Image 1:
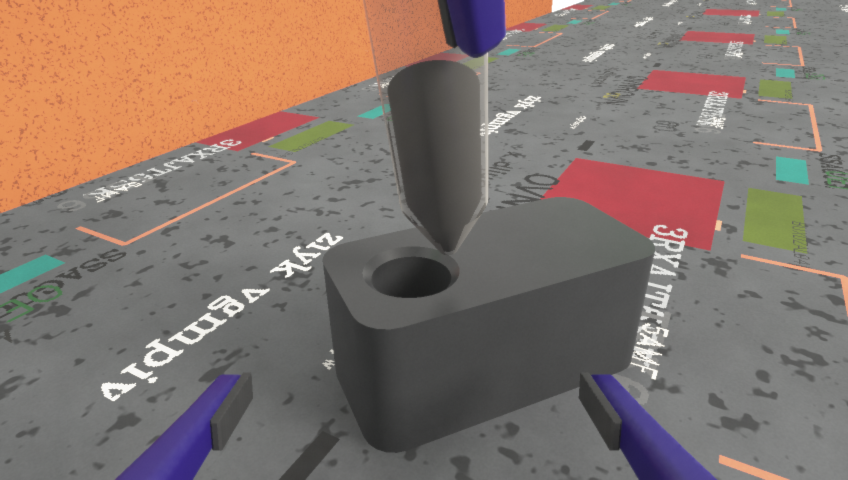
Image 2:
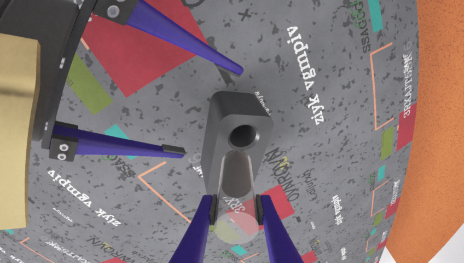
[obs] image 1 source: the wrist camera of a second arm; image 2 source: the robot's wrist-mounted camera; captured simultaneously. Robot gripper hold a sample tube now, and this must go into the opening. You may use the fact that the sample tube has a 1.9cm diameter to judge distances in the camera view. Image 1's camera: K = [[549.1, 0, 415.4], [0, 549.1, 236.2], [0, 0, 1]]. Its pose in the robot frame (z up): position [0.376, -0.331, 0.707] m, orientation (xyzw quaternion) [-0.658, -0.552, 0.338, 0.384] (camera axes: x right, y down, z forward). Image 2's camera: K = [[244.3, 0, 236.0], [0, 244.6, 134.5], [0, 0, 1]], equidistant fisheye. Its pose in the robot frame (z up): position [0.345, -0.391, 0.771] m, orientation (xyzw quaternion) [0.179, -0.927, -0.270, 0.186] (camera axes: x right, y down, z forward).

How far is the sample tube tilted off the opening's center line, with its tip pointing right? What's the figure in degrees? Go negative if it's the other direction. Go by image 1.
+5
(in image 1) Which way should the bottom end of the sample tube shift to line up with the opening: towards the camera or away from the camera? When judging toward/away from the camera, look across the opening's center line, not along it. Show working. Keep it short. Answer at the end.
Image 1: tip at x=448, y=247, opening at x=411, y=270
Image 2: tip at x=236, y=152, opening at x=243, y=137
Let g be the gap along the axis, d the offset away from image 1's camera, and s the offset to the right in image 1
s ≈ 9.1 mm
In image 1 it looks 5.1 mm out along the axis: 0.85 g + 0.53 d - 0.02 s = 5.1
In image 2 it looks -9.2 mm across the axis (right is positive): 0.53 d - 0.85 s = -9.2
Solving: g = 7.9 mm, d = -2.8 mm
=> Away
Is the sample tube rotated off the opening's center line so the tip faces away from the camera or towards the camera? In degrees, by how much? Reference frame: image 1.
Away, 21°
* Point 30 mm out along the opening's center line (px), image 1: x=407, y=155
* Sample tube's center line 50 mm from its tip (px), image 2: x=236, y=191
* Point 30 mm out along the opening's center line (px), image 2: x=256, y=165
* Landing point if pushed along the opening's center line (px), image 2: x=233, y=145
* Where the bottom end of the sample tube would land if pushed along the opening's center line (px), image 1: x=448, y=276
